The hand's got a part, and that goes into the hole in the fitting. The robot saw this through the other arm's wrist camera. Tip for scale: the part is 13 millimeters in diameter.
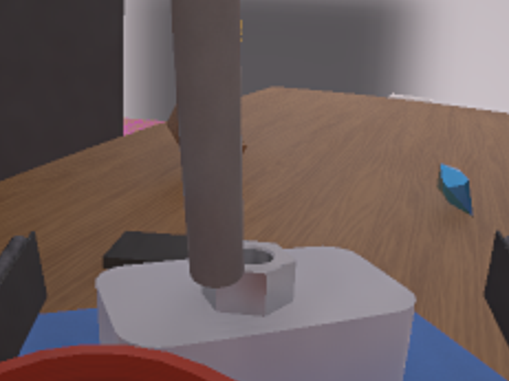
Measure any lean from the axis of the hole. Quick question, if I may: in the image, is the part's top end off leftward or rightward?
It is off 3° leftward.

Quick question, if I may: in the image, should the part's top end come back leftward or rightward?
It should come back 3° rightward.

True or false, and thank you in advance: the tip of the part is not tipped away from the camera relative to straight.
False

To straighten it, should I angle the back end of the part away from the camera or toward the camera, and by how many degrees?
Away from the camera, 16 degrees

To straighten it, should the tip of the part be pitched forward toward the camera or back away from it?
The tip should be pitched forward toward the camera.

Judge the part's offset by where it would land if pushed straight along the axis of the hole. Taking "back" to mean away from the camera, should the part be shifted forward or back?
back

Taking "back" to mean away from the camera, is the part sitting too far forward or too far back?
too far forward

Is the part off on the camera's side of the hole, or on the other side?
the camera's side

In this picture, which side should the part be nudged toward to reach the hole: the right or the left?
It should be nudged toward the right.

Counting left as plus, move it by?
-7.9 mm
